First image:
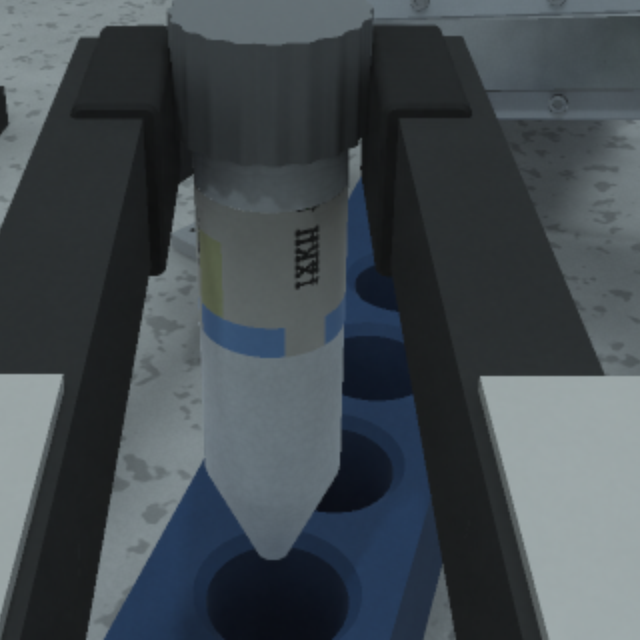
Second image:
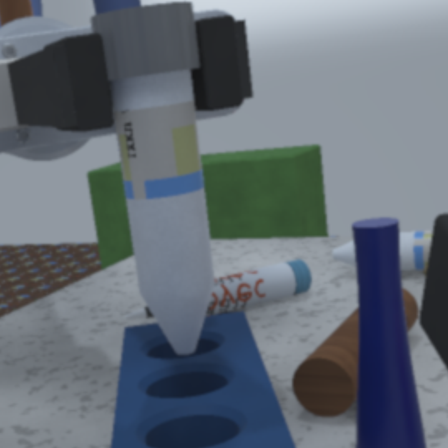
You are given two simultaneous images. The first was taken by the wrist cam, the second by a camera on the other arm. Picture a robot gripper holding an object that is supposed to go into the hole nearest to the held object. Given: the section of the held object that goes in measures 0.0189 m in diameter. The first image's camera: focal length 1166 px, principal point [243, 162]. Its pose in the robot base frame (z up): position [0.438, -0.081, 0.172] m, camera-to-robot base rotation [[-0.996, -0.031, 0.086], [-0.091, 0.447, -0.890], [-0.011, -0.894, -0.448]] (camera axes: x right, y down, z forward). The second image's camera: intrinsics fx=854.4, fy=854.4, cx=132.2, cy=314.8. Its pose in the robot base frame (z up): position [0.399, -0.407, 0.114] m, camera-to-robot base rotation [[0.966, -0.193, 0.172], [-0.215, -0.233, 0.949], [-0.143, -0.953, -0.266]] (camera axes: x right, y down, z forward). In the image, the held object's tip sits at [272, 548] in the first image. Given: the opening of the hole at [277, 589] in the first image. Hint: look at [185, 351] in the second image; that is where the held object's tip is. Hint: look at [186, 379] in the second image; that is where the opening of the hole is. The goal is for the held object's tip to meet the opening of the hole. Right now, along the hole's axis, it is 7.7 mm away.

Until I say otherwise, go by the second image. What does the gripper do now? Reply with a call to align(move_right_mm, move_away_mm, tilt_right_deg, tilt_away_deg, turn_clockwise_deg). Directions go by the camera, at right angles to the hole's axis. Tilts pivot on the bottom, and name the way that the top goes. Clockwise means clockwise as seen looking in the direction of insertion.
align(-0.8, 0.4, 0, 0, 0)
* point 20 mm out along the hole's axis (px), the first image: [277, 486]
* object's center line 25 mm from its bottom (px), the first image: [272, 411]
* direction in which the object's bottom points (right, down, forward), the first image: [0.01, 0.89, 0.45]
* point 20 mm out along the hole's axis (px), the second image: [175, 305]
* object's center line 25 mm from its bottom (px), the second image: [173, 255]
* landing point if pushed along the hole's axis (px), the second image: [189, 379]
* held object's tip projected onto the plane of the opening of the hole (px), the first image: [272, 586]
